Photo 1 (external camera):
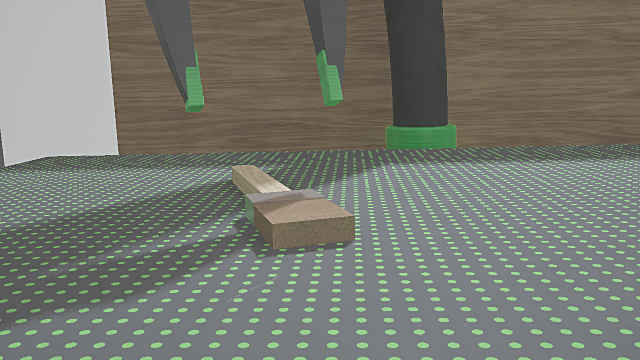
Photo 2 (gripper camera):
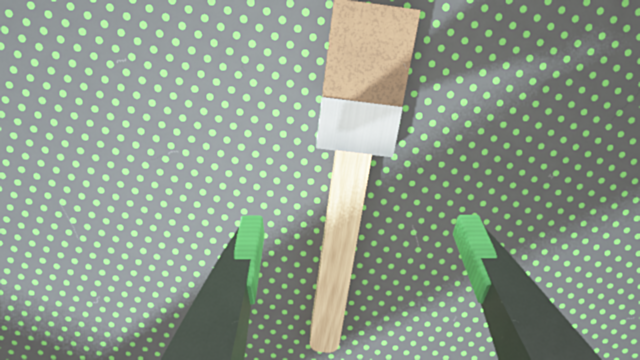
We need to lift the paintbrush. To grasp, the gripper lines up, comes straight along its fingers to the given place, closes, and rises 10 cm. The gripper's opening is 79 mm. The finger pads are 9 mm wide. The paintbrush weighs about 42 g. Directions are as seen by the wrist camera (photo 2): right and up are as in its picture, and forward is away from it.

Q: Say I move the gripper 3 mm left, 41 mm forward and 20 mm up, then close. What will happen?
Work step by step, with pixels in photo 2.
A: Open fingertips: [270, 178] and [422, 177]
Their height above the table: 17 mm
Way in: clear.
Between the pads: nothing. They close 4 mm short of it.
Answer: The fingers miss it, and close on air.
